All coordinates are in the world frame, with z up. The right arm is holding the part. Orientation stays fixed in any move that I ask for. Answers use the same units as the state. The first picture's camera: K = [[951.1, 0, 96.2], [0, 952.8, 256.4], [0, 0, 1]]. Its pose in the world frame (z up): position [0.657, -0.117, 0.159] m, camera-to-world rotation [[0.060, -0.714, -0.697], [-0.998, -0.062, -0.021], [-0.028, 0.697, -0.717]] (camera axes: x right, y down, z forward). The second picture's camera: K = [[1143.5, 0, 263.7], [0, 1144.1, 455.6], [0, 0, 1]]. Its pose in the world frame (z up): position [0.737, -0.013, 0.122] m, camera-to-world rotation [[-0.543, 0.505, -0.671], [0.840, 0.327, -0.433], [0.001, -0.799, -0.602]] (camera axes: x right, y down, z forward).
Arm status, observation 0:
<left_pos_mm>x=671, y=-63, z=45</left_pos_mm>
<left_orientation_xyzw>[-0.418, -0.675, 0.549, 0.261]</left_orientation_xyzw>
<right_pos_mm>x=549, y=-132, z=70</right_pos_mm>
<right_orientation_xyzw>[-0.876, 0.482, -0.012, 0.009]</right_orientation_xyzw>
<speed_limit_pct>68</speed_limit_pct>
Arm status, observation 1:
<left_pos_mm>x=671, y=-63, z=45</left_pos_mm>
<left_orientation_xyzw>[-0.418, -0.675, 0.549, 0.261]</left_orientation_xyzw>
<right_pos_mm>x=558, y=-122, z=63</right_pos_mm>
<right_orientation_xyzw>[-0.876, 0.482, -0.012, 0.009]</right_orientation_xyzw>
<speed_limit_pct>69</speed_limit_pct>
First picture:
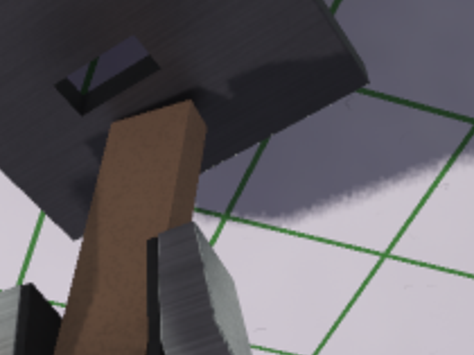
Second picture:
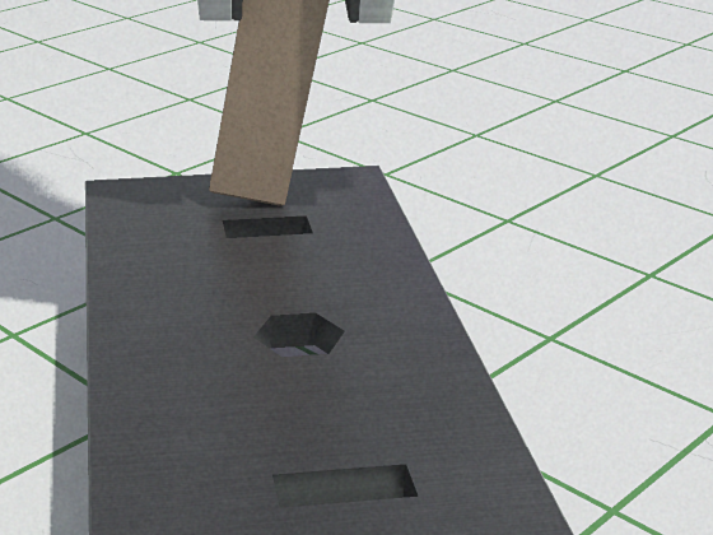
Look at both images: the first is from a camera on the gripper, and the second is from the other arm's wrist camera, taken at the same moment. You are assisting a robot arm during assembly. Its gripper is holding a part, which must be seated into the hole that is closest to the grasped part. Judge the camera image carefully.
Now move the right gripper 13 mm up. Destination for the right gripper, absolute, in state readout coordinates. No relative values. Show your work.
Now at x=558, y=-122, z=63
Move by x=0, y=0, z=13
x: 558 + 0 = 558
y: -122 + 0 = -122
z: 63 + 13 = 76
So: x=558, y=-122, z=76
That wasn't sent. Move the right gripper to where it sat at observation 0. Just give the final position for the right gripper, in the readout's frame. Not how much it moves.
x=549, y=-132, z=70
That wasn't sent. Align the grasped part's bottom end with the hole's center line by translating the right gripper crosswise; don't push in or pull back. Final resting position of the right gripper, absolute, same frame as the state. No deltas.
x=565, y=-113, z=63
